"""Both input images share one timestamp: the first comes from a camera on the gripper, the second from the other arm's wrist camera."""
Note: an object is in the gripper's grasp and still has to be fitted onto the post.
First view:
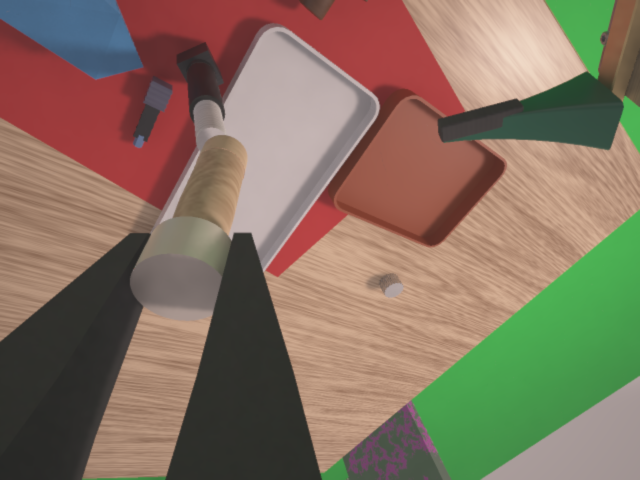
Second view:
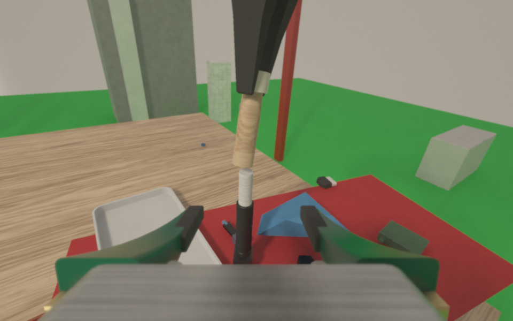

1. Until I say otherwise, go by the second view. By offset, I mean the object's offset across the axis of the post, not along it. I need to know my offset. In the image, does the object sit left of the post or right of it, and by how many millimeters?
Left of it, 3.7 mm

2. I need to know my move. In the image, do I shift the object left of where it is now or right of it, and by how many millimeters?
Right of it, 3.7 mm

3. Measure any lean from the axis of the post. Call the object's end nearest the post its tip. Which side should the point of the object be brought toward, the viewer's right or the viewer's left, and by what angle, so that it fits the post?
The viewer's right, 6°

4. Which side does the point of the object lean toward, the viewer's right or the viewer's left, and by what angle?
The viewer's left, 6°

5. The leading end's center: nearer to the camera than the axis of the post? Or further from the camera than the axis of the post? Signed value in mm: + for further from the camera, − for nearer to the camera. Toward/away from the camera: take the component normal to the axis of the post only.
-3.1

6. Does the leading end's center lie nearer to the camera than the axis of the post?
Yes

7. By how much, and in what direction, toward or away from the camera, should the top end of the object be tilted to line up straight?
12° toward the camera

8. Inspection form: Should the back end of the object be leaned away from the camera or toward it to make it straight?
The back end should be leaned 12° toward the camera.
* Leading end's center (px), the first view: [225, 156]
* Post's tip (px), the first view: [212, 142]
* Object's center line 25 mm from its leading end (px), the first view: [215, 185]
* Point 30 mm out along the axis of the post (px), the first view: [217, 175]
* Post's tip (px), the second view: [246, 171]
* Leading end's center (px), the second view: [242, 164]
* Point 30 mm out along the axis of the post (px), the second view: [247, 142]
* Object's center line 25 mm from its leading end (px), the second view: [246, 137]
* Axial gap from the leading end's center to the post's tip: 9.5 mm
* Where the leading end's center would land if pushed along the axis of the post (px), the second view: [242, 173]
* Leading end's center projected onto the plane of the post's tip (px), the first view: [223, 146]

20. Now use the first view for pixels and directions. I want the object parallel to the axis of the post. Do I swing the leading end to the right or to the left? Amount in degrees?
13 deg left

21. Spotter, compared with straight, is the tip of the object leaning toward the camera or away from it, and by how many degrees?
Away from the camera, 2°
